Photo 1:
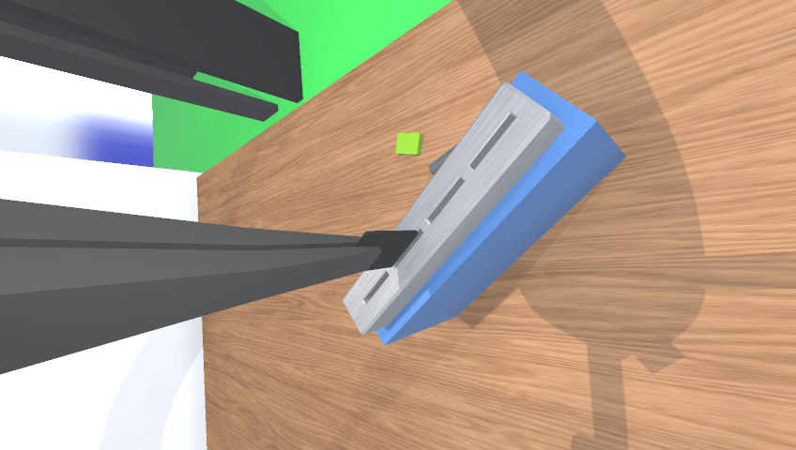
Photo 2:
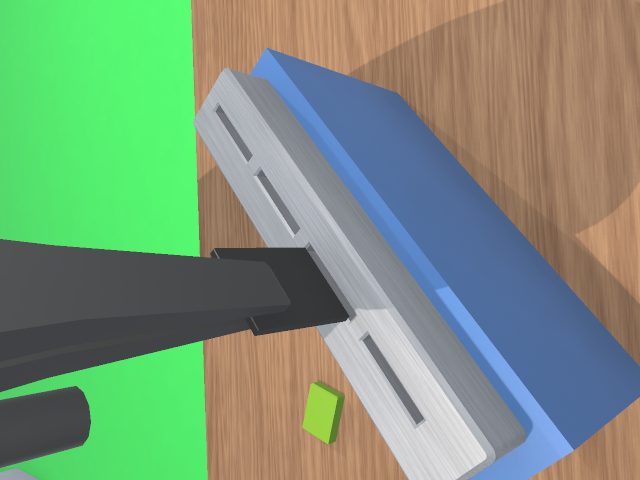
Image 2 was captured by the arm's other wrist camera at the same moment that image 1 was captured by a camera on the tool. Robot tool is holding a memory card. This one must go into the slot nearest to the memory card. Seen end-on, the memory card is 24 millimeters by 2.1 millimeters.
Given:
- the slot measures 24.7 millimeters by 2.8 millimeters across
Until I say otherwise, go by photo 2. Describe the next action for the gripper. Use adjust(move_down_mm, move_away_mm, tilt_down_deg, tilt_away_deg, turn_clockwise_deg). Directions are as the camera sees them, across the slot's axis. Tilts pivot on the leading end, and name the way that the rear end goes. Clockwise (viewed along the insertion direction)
adjust(-0.2, 0.2, 0, 0, 0)
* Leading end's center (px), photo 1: [403, 249]
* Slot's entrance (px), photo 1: [406, 248]
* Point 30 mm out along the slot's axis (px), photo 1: [359, 252]
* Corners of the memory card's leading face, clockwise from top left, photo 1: [416, 230], [419, 233], [392, 267], [390, 263]
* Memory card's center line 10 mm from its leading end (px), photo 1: [389, 250]
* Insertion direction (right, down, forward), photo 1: [0.67, 0.00, 0.75]
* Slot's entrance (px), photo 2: [328, 281]
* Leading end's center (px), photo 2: [325, 283]
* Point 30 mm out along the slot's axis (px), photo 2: [243, 288]
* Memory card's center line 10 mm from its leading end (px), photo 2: [299, 285]
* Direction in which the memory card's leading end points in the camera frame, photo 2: [0.67, 0.00, 0.75]
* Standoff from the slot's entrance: 1.5 mm
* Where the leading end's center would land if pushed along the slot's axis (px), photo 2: [328, 282]
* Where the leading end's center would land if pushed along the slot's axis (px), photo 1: [406, 249]
